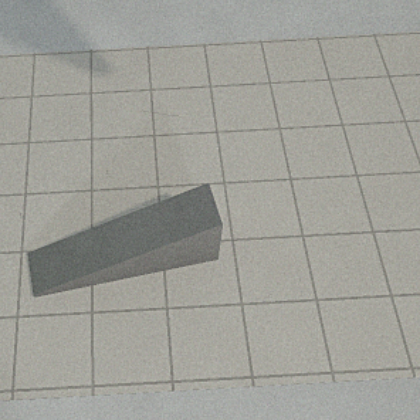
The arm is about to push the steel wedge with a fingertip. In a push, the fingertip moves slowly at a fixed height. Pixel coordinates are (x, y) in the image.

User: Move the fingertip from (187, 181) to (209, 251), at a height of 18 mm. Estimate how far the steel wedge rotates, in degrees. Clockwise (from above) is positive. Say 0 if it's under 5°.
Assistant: 34
